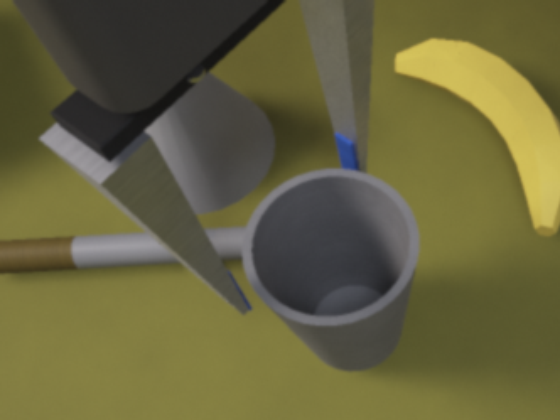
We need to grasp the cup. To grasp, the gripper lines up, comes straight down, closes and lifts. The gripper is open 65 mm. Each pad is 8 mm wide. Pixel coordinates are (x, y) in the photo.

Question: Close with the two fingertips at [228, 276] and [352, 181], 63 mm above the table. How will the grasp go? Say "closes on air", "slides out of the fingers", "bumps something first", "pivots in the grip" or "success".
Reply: slides out of the fingers
